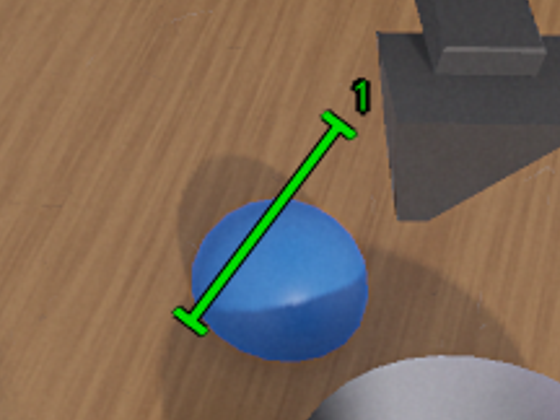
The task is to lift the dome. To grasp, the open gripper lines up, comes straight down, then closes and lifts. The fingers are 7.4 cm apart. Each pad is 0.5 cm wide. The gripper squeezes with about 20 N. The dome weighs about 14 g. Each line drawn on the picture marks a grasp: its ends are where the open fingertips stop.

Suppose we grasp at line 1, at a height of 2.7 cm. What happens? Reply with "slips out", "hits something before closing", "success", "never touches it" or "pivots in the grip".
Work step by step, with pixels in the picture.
Open fingertips: [190, 321] and [338, 125]
Way in: clear.
Between the pads: nothing. They close 0.5 cm short of it.
Answer: never touches it
